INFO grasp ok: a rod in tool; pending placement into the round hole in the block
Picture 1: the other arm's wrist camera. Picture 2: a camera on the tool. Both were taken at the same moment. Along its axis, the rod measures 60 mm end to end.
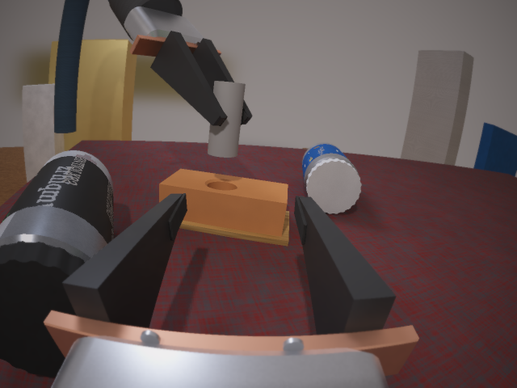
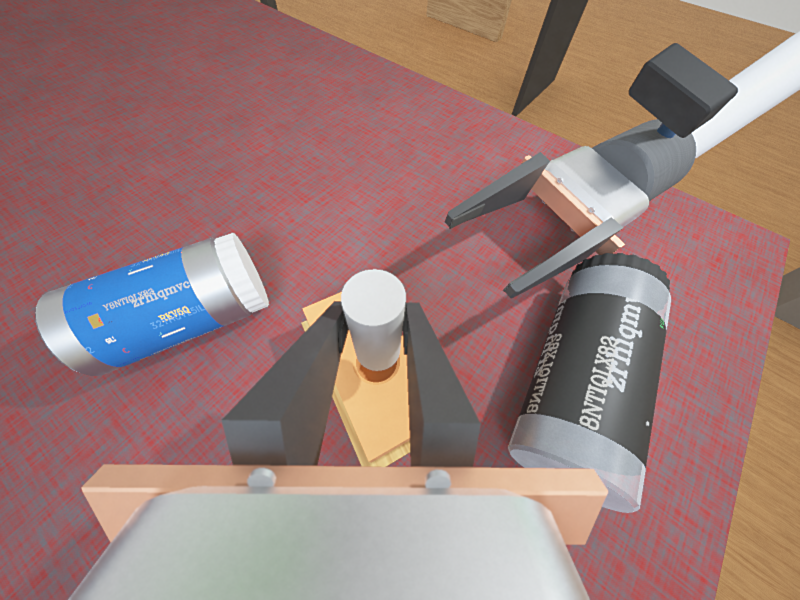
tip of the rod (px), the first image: (222, 153)
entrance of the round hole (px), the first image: (222, 184)
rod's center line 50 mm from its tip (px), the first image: (228, 94)
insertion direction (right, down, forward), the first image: [-0.12, 0.94, 0.33]
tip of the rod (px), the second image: (377, 348)
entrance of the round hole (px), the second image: (376, 360)
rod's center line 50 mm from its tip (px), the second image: (374, 308)
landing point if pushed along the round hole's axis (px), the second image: (378, 363)
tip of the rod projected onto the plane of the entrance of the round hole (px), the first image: (219, 184)
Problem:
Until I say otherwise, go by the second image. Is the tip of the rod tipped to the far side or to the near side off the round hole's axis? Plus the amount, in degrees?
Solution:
0 degrees
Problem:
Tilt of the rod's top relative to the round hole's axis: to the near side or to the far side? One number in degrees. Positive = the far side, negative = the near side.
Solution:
0
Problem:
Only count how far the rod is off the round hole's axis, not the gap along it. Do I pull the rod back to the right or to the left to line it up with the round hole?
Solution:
left
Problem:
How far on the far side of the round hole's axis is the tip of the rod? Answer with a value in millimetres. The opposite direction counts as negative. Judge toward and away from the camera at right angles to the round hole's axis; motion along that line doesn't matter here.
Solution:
-1.7
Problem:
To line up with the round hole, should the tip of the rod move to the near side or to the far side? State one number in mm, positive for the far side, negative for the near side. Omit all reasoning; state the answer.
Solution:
1.7
